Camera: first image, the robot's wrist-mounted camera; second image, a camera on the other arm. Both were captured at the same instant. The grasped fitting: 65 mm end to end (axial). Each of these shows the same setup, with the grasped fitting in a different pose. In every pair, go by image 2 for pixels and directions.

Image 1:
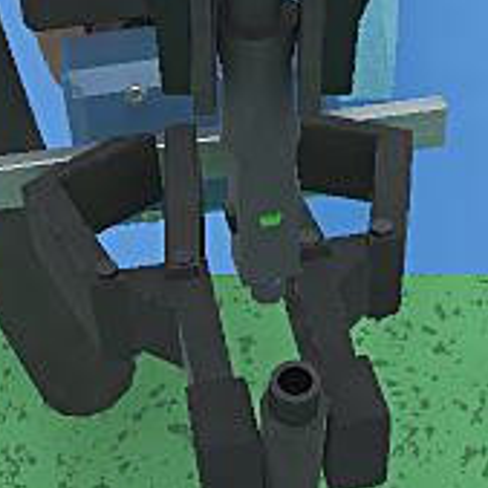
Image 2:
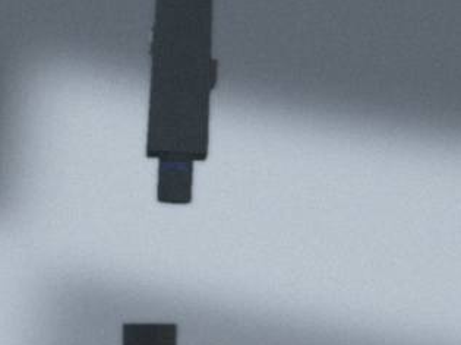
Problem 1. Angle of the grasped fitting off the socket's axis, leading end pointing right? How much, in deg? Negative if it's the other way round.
-2
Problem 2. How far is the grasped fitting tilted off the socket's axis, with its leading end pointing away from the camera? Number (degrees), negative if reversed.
0
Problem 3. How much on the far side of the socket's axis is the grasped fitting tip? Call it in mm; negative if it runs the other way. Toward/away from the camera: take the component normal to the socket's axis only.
-4.9
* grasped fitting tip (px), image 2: (174, 202)
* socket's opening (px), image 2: (150, 323)
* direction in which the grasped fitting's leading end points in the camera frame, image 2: [-0.05, 1.00, 0.07]

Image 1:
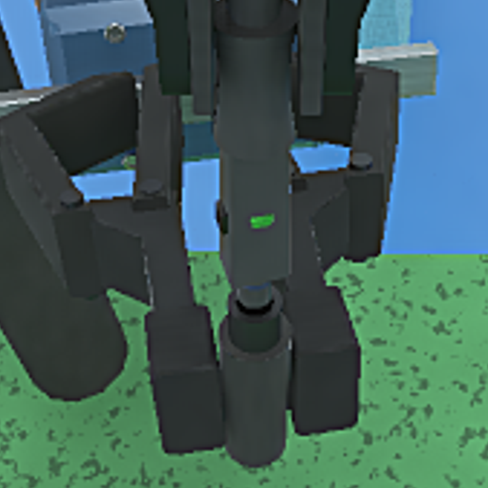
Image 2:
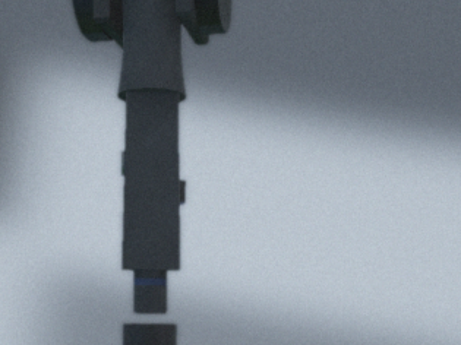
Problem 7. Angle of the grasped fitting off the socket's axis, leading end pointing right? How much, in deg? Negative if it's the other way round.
0
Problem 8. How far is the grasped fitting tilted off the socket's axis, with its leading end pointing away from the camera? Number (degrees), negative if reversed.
0
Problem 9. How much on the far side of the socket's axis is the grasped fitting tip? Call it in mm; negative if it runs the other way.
-0.1
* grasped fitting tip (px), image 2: (150, 313)
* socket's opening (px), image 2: (150, 323)
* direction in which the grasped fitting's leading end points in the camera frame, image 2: [-0.01, 1.00, 0.07]

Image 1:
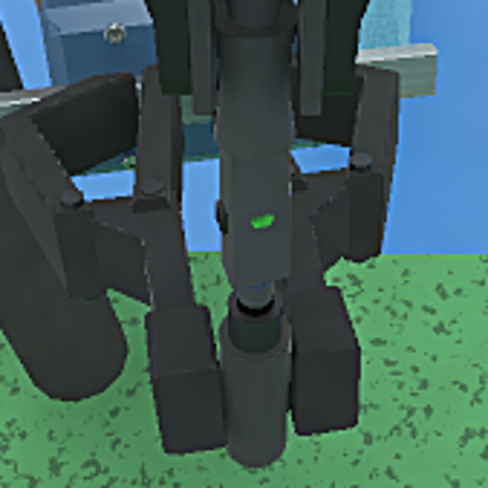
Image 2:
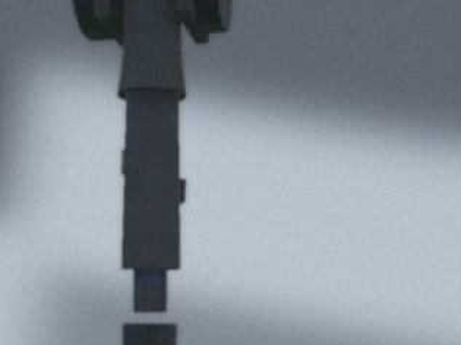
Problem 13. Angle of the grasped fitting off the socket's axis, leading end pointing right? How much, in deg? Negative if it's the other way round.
0
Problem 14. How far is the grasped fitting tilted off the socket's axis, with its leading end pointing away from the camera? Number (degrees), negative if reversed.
0
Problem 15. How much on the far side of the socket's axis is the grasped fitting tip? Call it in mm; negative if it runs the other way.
0.0
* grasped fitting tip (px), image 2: (150, 312)
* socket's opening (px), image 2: (150, 323)
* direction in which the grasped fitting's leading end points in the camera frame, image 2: [-0.01, 1.00, 0.08]

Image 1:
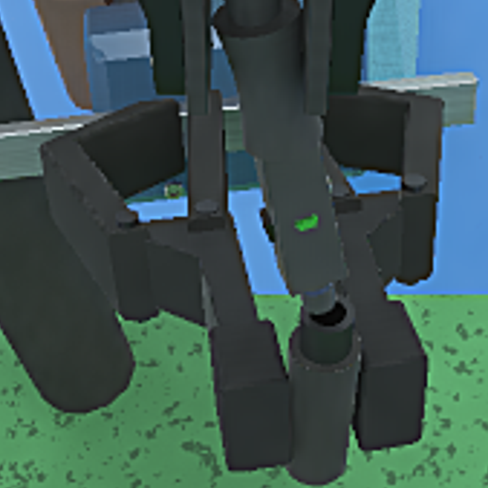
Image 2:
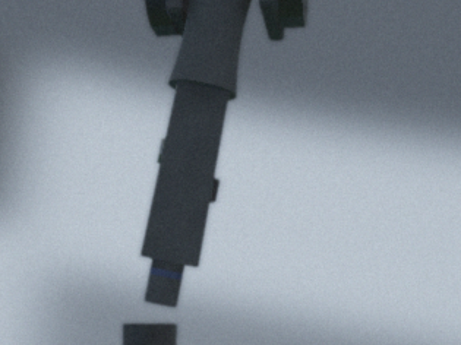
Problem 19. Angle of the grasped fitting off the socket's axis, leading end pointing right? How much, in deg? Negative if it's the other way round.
-11
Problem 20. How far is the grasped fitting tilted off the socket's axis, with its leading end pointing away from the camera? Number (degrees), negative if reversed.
+2
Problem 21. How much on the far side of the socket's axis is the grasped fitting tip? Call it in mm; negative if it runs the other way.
+0.1
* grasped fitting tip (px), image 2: (160, 304)
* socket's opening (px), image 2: (150, 323)
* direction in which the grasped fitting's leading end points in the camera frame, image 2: [-0.19, 0.98, 0.10]

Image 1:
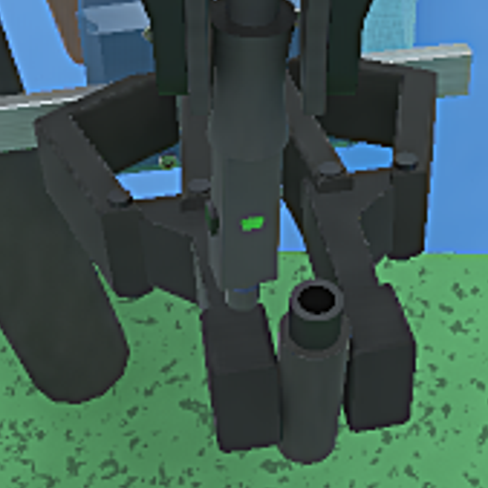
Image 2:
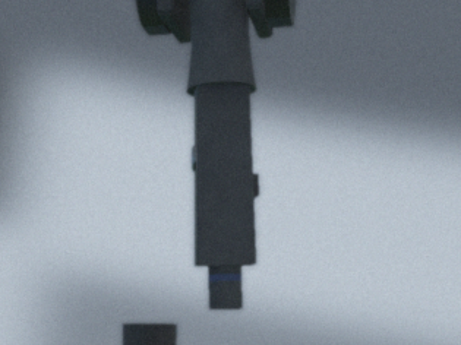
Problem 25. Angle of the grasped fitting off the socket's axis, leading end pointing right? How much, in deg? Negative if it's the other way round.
+2
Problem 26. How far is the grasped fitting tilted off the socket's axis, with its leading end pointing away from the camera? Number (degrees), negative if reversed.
0
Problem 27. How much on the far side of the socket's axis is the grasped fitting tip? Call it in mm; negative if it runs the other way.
-0.9
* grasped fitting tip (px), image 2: (225, 309)
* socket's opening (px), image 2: (150, 323)
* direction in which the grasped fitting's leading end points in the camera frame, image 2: [0.02, 1.00, 0.08]
